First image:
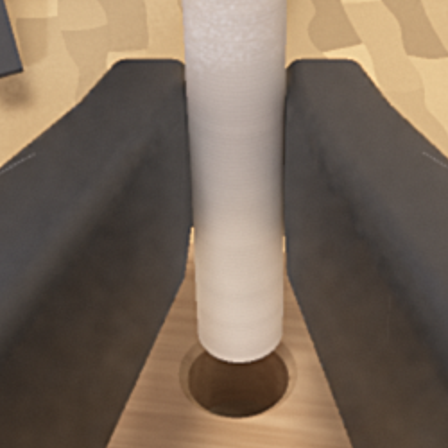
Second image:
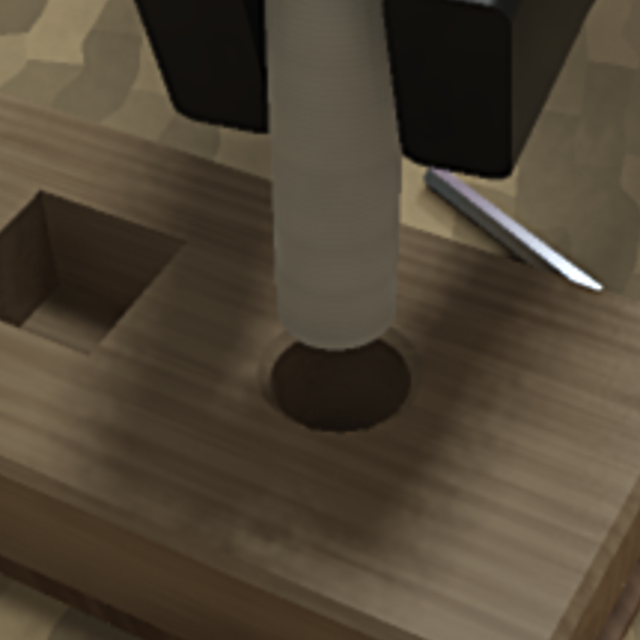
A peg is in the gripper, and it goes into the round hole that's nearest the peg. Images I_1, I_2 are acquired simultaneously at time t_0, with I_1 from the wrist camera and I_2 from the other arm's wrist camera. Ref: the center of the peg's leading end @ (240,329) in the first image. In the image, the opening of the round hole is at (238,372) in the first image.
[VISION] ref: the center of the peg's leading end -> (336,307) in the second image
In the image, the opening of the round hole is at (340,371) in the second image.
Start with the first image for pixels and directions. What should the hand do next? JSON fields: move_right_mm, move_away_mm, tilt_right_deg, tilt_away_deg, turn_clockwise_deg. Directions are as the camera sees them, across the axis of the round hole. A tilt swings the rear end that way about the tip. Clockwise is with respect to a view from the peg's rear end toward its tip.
{"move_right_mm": -0.4, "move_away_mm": 0.0, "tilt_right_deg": 0, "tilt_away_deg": 0, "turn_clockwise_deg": 0}
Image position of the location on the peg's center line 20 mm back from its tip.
(238,214)
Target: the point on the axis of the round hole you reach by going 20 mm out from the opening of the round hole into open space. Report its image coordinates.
(236,264)
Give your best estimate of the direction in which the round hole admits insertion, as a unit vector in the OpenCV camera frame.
[-0.02, 0.78, 0.63]
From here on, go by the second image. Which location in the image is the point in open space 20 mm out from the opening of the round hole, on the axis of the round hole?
(340,208)
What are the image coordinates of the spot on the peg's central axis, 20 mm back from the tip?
(336,127)
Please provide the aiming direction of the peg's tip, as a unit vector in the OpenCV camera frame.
[0.06, 0.60, 0.80]
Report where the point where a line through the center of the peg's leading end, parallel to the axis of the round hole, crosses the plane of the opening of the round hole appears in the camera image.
(336,370)
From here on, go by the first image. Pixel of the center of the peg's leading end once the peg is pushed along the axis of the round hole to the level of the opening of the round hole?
(241,372)
